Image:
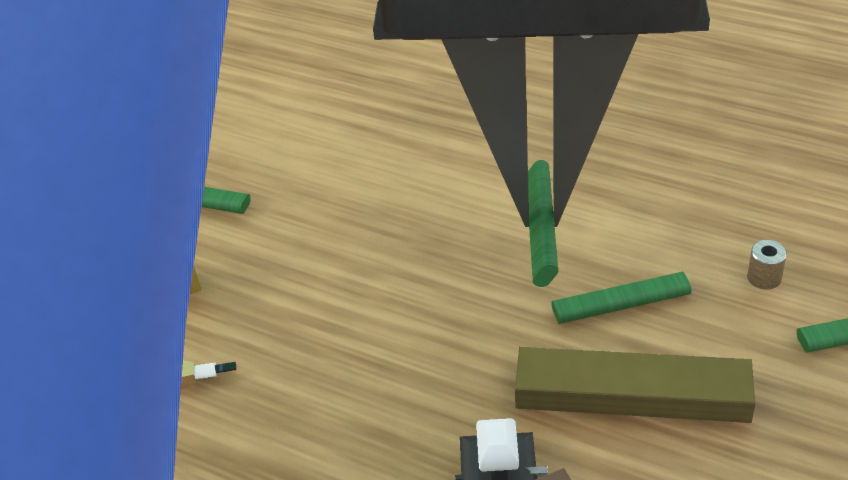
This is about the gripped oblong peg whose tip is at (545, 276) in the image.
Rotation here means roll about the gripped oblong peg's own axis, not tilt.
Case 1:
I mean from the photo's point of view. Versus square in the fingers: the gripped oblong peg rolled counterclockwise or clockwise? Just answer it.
clockwise
